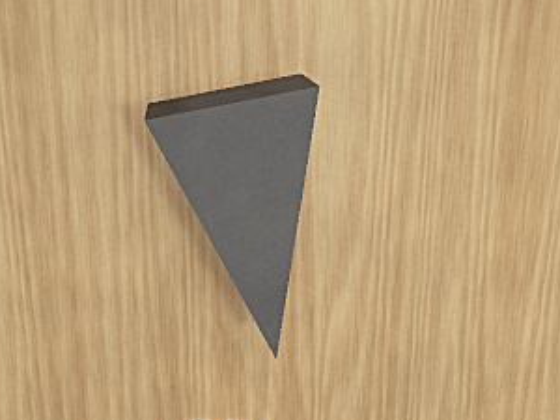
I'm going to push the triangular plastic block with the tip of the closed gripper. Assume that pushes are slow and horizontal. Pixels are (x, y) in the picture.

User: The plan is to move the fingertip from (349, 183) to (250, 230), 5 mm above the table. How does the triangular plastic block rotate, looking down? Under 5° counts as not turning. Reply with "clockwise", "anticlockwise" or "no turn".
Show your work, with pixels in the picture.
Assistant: In the picture, it goes mostly left.
The center of mass is at (242, 181). Projected to the push's height, it's at (239, 172).
The push's line passes below the center of mass.
Pushing left, below the center of mass, turns it clockwise.
Answer: clockwise
